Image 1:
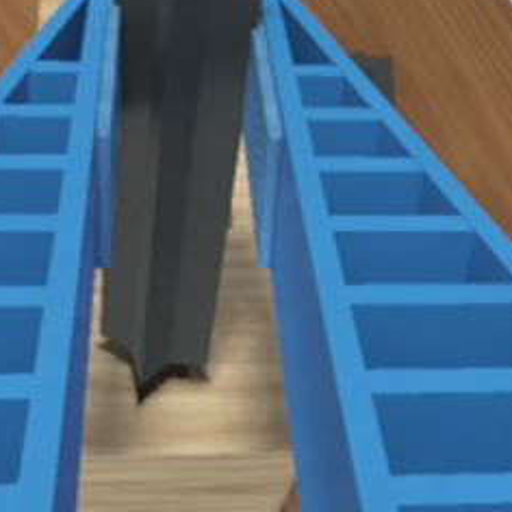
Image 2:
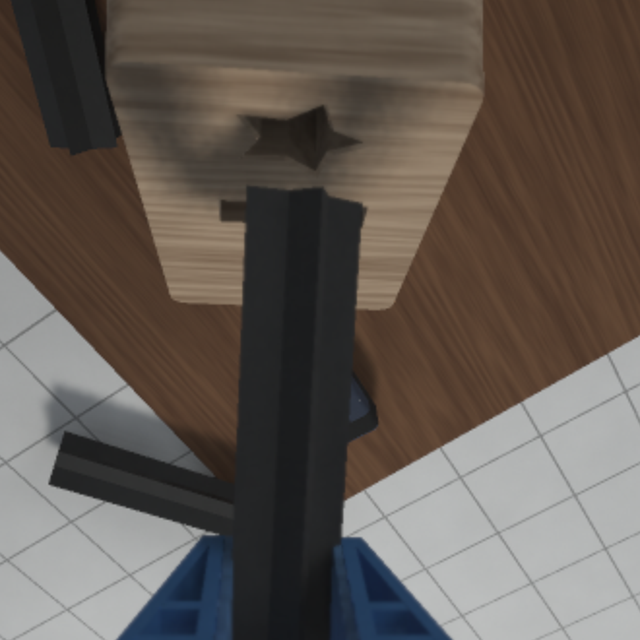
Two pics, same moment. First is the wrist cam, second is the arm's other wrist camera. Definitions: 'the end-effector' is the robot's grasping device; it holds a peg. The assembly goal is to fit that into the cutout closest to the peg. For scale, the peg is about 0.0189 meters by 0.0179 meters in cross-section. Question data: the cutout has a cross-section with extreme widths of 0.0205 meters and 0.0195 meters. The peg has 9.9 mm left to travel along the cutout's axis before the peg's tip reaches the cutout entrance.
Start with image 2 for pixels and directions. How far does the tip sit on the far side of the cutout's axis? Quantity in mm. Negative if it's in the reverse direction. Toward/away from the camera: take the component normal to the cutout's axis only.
-1.7

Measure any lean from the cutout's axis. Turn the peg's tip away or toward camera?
away

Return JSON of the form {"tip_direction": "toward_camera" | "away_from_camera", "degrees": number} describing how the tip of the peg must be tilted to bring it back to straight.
{"tip_direction": "away_from_camera", "degrees": 14}

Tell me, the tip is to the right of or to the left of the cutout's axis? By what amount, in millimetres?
0.2 mm right

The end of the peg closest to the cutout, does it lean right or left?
It leans right.

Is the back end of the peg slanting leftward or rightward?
It slants leftward.
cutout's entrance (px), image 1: [158, 344]
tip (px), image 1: [158, 335]
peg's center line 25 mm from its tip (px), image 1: [167, 242]
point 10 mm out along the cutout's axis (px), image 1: [160, 324]
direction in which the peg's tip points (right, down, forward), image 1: [-0.12, 0.77, 0.63]
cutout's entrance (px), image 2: [298, 142]
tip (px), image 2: [299, 197]
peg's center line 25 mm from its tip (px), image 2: [291, 361]
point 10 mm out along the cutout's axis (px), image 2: [297, 203]
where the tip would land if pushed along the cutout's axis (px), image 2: [299, 136]
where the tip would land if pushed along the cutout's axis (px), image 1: [157, 354]
